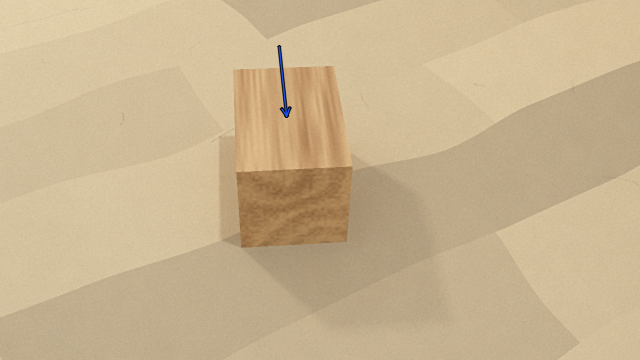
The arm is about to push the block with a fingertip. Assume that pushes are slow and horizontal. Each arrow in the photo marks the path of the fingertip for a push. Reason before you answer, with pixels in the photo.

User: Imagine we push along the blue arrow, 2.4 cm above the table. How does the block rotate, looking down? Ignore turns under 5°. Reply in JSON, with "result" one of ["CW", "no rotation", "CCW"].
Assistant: Center of mass: (288, 154)
Path: (279, 46) to (286, 116)
The line of the push goes through the center of mass.
That leaves almost no lever to turn it.
Answer: {"result": "no rotation"}
